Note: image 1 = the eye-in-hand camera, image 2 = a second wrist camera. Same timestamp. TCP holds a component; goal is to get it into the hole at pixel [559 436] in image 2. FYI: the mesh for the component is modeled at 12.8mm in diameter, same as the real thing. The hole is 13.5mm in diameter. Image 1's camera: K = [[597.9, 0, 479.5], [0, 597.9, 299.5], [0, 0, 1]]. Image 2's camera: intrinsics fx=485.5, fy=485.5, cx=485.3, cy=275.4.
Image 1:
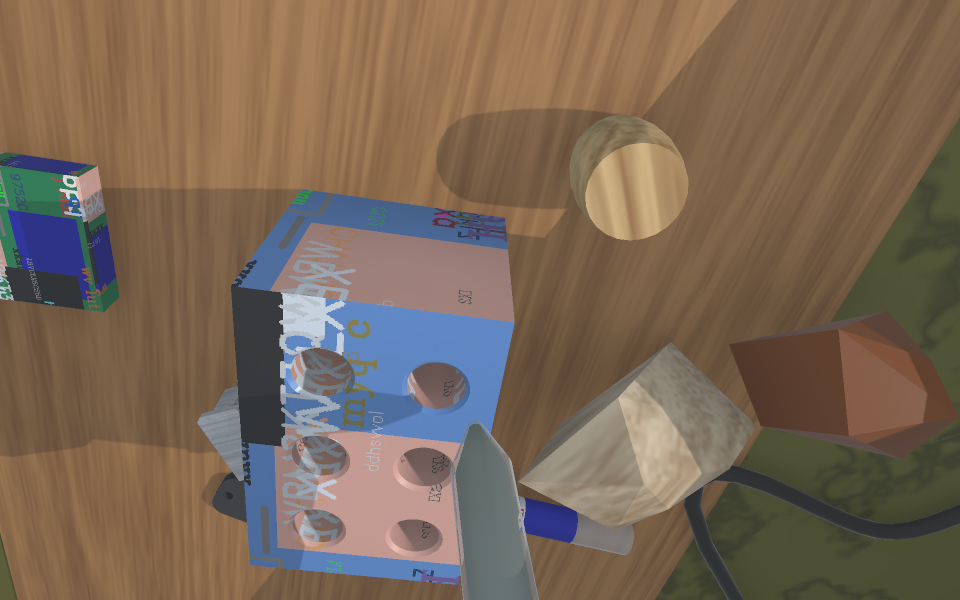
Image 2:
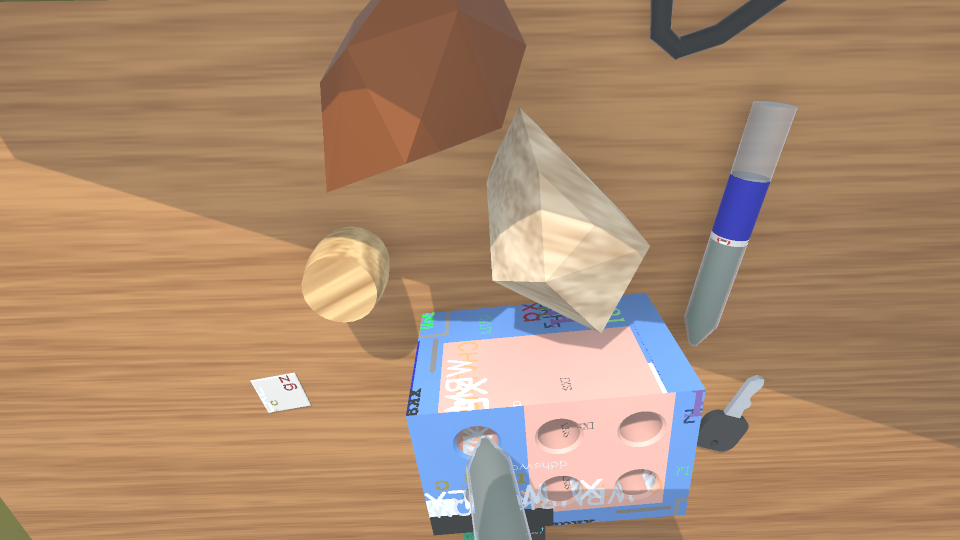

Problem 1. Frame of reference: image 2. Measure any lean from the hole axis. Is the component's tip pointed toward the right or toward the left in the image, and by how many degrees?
Toward the left, 7°
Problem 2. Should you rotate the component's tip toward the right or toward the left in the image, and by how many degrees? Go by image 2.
Toward the right, 7°
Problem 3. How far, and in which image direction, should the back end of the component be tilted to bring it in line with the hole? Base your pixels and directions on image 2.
7° to the left
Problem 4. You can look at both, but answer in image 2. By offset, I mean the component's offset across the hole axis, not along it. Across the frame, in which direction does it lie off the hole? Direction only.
left
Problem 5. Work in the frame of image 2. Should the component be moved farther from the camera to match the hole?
Yes
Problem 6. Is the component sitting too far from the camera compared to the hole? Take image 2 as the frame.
No
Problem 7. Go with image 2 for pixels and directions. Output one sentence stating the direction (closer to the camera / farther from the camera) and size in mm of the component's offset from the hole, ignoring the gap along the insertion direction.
The component is 10.1 mm closer to the camera.
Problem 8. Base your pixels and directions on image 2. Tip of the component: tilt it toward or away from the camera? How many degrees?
Toward, 8°
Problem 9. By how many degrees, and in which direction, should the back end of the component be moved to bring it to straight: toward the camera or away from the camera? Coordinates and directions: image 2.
8°, away from the camera
